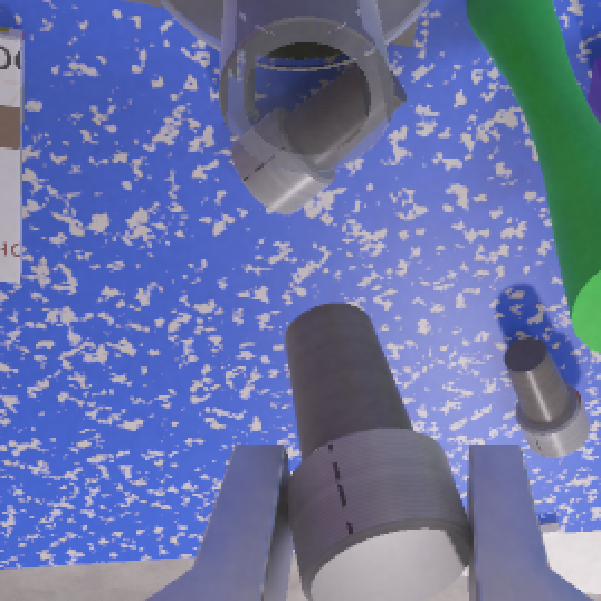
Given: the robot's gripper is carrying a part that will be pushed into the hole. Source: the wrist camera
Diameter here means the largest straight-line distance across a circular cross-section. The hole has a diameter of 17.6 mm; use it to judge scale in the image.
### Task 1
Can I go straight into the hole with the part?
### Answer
No. Swing the part's back end 8° left and 4° toward the camera, pivoting on its leading end. Move the part 0.5 mm left and 38.0 mm toward the camera. Then guide it straight in.
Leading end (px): (329, 334)
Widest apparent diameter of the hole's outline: 127 px
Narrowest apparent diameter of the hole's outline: 112 px
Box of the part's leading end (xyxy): [284, 303, 372, 363]
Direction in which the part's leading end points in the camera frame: [-0.26, -0.71, 0.65]
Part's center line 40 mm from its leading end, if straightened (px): (345, 546)
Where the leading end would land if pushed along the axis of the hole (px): (326, 304)
